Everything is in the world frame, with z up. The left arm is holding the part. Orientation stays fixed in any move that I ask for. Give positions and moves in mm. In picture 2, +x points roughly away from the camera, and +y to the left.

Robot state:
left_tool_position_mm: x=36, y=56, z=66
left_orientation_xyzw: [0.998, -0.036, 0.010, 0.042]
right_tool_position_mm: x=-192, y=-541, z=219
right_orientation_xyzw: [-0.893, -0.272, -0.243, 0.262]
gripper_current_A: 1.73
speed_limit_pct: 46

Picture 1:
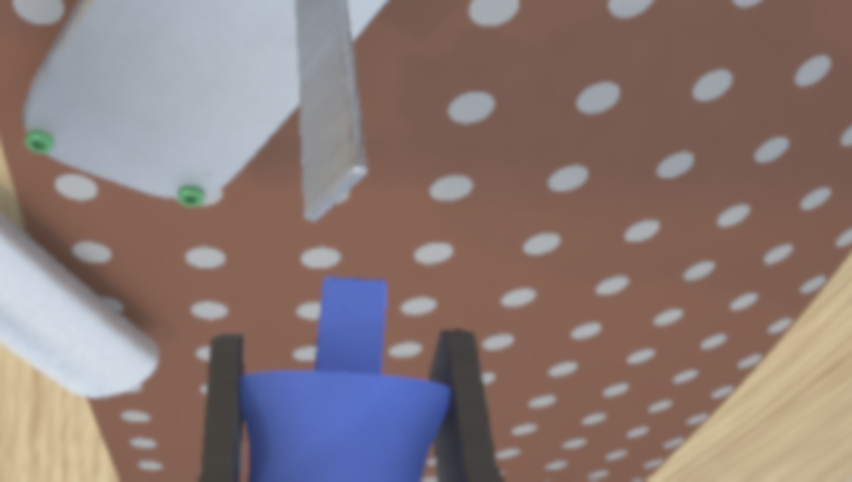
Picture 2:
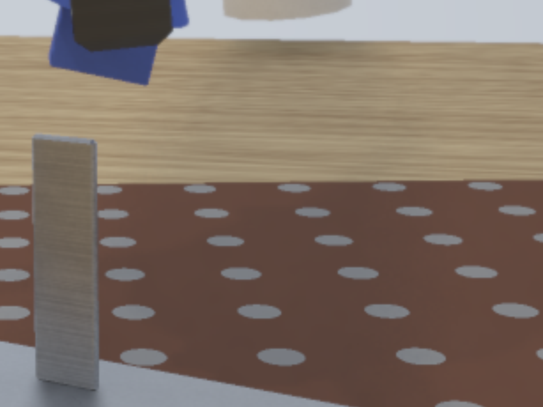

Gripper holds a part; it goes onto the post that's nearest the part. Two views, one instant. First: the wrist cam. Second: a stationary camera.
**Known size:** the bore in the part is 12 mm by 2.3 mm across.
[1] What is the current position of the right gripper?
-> x=-192, y=-541, z=219
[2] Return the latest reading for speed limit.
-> 46%
